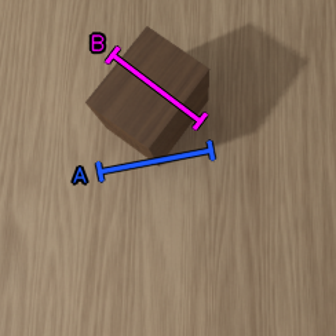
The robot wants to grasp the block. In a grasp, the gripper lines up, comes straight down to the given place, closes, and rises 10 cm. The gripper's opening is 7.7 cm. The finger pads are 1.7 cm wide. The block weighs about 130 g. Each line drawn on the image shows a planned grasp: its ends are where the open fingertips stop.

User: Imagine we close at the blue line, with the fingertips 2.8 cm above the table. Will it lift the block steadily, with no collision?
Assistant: No
